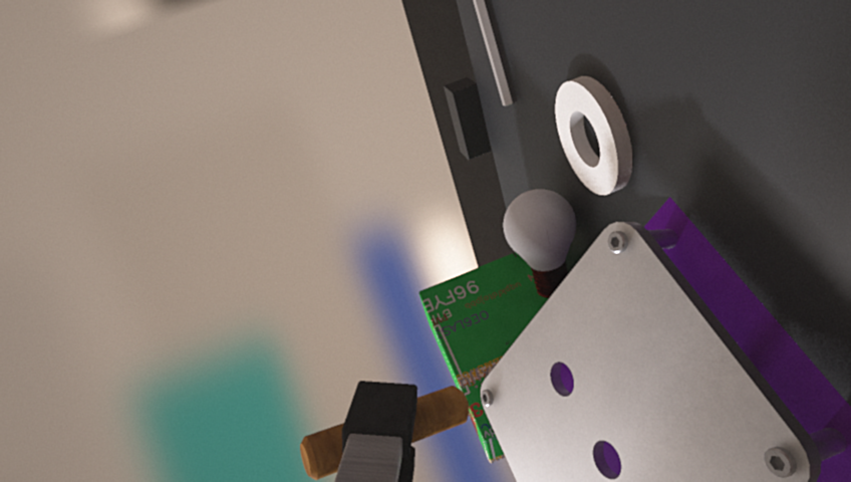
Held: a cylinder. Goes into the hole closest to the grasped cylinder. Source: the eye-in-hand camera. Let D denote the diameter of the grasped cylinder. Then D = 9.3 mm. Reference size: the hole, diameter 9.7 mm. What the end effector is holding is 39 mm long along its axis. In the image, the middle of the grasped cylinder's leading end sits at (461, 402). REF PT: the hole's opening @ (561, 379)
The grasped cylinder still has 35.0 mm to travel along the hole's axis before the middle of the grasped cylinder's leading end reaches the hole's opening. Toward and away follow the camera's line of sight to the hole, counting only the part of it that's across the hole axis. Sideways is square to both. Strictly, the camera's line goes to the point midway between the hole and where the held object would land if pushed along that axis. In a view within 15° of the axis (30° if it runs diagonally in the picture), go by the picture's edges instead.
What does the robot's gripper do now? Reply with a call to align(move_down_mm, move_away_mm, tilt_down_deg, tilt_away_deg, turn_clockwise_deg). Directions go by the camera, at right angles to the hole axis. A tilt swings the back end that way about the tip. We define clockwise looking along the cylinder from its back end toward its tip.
align(-0.5, 2.8, -7, -4, 0)
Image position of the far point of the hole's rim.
(551, 381)
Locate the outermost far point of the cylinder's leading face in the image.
(455, 404)
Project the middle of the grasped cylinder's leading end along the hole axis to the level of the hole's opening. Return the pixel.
(568, 379)
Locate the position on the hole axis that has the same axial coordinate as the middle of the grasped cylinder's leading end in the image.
(455, 401)
